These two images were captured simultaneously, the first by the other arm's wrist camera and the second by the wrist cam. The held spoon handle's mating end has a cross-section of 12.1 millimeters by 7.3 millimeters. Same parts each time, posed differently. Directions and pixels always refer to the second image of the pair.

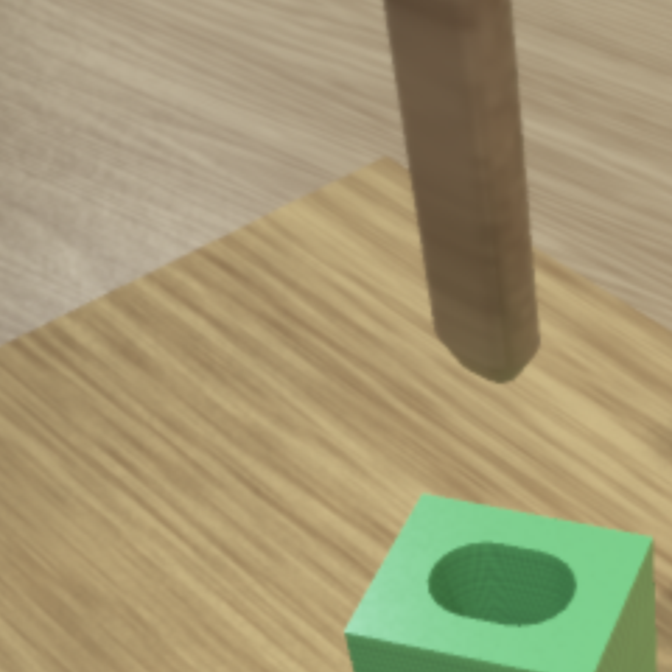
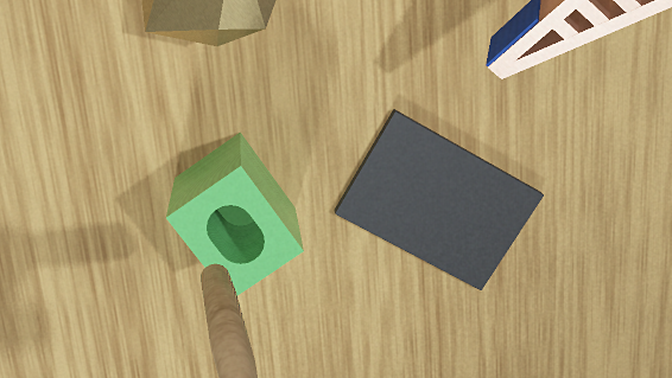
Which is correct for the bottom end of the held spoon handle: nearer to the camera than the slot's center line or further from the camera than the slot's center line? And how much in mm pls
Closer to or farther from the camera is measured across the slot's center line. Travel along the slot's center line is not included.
further, 4.3 mm
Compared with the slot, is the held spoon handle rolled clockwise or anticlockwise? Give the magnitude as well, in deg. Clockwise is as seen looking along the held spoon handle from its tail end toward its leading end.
clockwise, 16 deg
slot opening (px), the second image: (235, 234)
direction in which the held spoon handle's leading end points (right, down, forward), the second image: [-0.15, -0.25, 0.96]

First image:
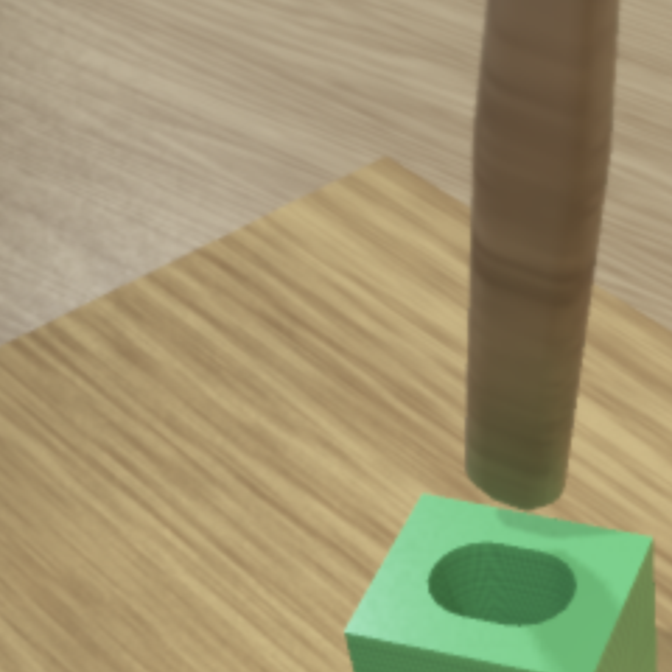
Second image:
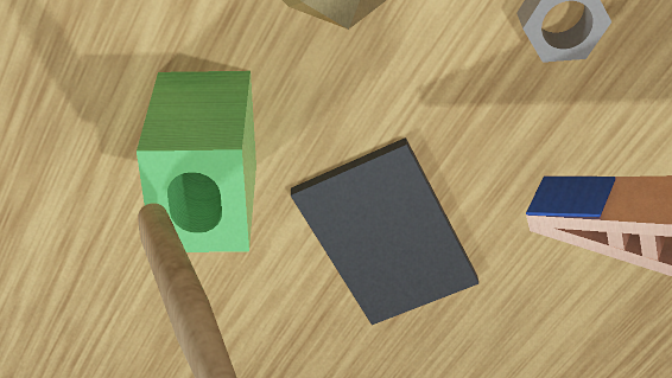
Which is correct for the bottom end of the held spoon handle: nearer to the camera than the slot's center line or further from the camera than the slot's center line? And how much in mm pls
further, 4.1 mm
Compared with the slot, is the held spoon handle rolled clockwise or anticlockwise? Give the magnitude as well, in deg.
0 deg
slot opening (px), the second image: (194, 203)
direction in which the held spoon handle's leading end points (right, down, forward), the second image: [-0.28, -0.39, 0.87]
